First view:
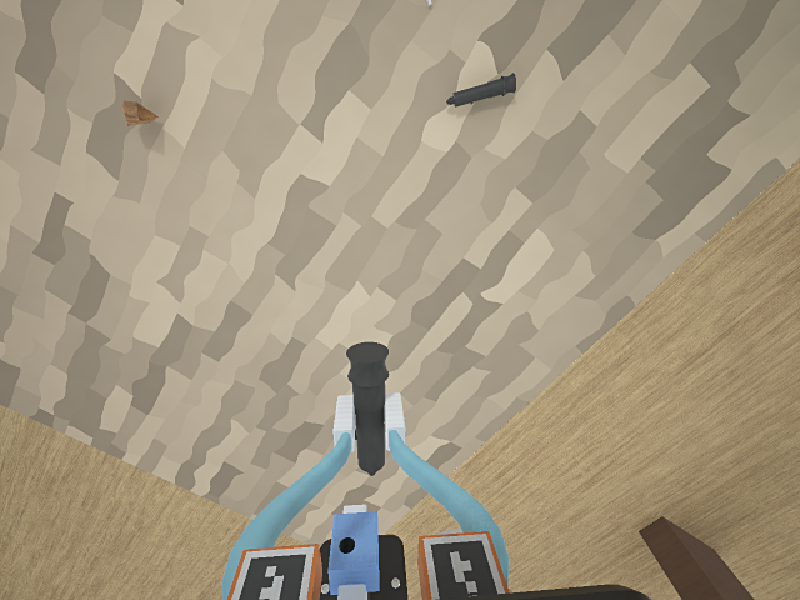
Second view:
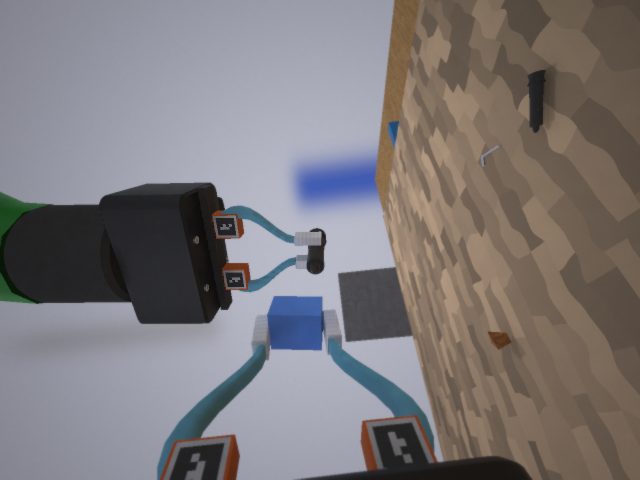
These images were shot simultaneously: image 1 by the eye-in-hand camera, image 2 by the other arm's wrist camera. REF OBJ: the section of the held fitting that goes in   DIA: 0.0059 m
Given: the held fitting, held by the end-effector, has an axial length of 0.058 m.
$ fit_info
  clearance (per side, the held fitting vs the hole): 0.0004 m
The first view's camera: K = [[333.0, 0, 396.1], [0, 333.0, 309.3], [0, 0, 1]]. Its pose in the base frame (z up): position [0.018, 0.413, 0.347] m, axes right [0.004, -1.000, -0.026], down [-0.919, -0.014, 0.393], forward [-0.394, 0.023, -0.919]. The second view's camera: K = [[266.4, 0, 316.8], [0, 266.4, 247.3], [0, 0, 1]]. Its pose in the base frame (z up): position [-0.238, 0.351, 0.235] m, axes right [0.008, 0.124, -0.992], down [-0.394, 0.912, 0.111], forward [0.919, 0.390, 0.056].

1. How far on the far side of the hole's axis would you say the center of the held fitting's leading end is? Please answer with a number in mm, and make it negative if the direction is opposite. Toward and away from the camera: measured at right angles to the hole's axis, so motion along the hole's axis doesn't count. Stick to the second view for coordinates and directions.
-12.6
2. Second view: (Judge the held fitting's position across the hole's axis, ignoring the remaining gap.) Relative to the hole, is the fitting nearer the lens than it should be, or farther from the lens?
Nearer
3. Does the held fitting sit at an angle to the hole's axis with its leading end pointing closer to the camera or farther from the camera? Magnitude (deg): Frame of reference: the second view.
Closer, 1°
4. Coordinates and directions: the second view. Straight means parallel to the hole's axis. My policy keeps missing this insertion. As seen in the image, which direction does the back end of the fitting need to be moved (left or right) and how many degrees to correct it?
Right, 2 degrees
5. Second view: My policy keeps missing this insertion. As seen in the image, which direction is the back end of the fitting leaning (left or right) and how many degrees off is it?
Left, 2 degrees
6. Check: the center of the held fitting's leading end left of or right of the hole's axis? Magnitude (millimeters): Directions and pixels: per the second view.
Right, 7.6 mm
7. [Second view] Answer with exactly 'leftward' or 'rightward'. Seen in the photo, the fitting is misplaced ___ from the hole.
rightward
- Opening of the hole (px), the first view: [347, 545]
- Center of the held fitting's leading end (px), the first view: [372, 473]
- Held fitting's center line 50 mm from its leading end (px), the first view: [368, 370]
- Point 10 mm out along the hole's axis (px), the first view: [346, 528]
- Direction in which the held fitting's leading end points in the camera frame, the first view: [0.00, 0.92, 0.39]
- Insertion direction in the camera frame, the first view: [-0.01, 0.94, 0.35]
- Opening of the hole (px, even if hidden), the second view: [293, 316]
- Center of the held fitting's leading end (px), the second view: [315, 271]
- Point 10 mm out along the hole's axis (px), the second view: [295, 304]
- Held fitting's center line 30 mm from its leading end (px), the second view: [316, 251]
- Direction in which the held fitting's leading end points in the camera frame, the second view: [-0.02, 0.39, -0.92]
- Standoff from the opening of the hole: 27.8 mm
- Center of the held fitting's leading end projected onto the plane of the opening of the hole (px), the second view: [311, 298]
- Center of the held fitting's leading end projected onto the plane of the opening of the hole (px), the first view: [373, 521]
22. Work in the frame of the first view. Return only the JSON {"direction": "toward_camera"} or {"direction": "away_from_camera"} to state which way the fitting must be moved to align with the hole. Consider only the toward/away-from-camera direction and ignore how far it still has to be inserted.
{"direction": "toward_camera"}
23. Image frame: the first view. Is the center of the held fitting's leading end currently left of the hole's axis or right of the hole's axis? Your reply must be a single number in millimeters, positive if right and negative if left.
11.6
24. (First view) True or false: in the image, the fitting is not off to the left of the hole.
True
